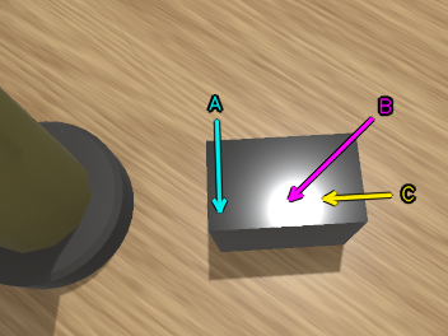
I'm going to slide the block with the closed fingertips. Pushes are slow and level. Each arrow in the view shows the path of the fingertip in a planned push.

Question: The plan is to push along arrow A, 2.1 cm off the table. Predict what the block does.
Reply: It slides, and turns counterclockwise by about 40° (seen from above).
